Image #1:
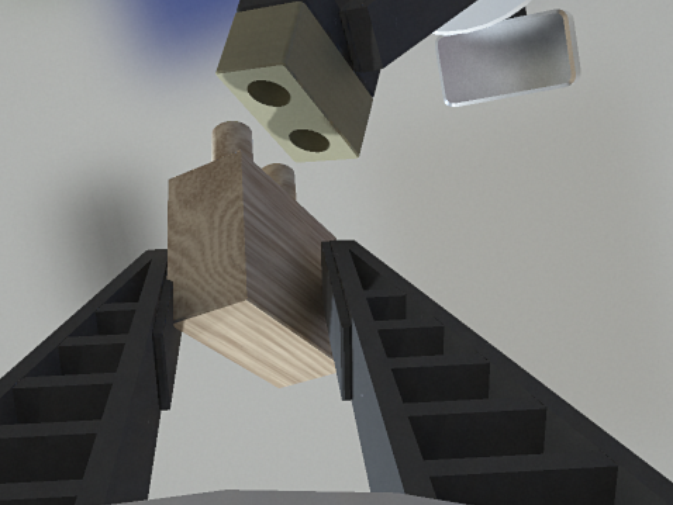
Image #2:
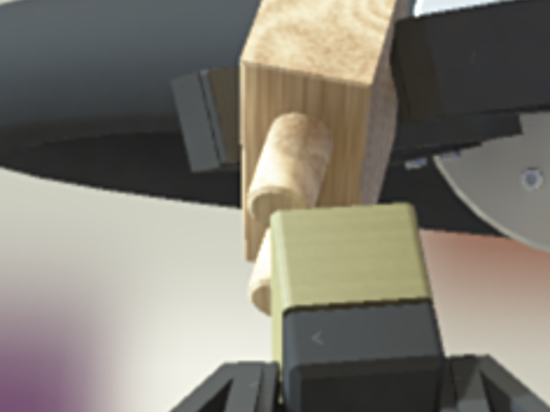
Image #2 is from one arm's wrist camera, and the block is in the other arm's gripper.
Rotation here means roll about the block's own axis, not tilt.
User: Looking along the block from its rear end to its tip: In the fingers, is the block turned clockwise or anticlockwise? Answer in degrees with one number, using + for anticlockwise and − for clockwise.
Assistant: 30

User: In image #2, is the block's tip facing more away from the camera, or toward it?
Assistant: Toward

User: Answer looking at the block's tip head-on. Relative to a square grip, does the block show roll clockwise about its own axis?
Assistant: Yes
